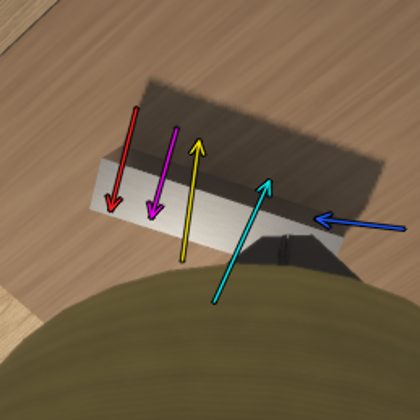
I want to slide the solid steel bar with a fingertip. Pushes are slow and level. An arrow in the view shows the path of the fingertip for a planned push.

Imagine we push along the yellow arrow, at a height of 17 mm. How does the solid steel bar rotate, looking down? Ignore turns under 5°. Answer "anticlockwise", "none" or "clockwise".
clockwise
